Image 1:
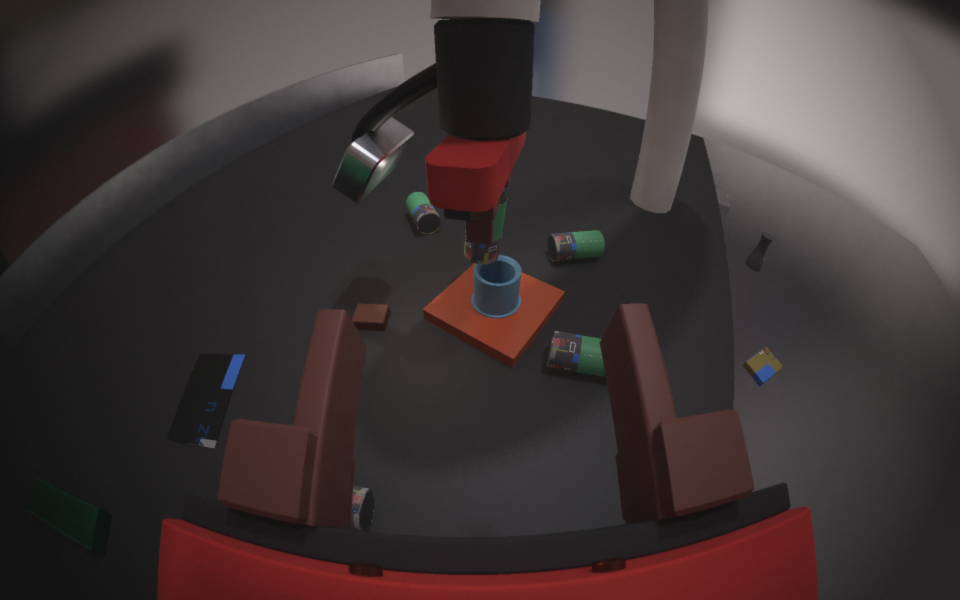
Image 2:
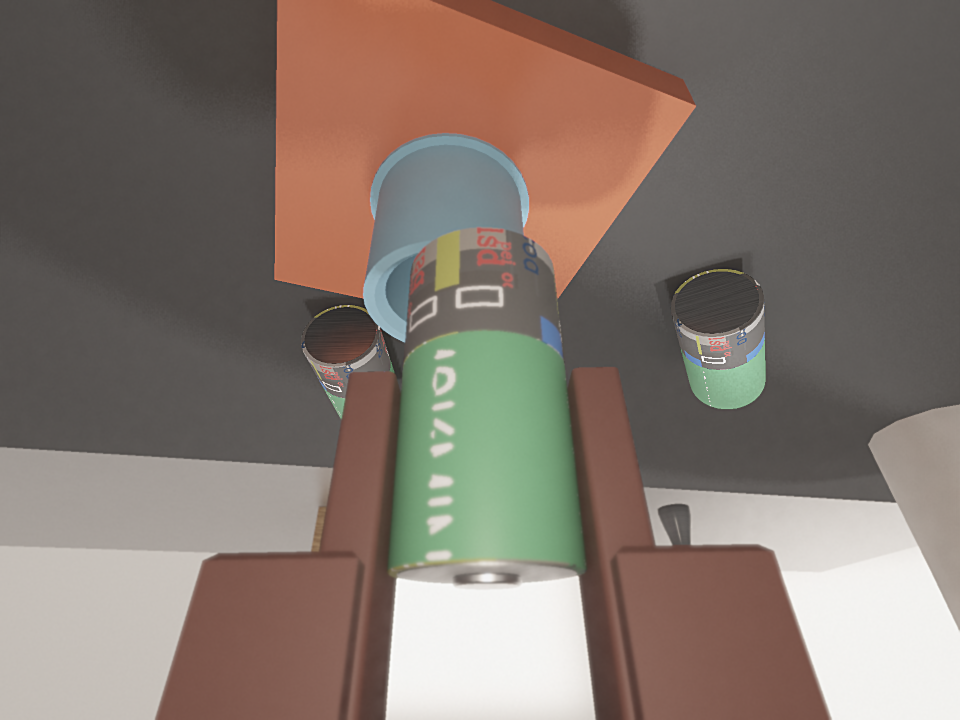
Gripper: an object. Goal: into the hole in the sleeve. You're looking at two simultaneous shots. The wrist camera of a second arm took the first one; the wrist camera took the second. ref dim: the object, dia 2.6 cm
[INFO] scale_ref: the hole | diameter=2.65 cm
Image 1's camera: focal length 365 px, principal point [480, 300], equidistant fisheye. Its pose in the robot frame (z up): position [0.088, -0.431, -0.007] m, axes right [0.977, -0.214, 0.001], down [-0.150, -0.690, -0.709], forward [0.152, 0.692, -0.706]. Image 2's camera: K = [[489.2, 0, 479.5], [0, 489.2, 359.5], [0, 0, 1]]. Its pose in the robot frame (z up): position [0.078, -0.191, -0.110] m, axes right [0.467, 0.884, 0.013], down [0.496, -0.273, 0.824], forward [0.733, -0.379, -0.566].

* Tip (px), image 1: [481, 253]
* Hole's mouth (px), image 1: [497, 269]
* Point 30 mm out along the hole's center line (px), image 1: [499, 235]
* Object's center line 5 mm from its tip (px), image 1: [482, 248]
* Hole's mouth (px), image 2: [447, 303]
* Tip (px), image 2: [482, 277]
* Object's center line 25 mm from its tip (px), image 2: [484, 402]
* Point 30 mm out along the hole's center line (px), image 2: [442, 430]
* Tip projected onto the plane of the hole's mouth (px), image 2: [481, 253]
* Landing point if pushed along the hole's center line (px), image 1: [481, 260]

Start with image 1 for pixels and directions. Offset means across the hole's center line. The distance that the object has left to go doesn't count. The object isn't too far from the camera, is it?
Yes, it is.

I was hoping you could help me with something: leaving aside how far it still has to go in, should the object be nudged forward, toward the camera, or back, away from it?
forward

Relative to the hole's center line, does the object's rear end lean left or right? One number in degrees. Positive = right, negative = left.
5

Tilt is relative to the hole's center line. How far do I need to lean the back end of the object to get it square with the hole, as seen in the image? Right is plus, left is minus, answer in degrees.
-5°

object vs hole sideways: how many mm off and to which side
12.1 mm, left

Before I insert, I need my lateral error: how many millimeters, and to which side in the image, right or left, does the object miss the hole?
12.1 mm, left

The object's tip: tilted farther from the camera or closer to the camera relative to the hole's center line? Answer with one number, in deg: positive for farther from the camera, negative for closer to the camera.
1
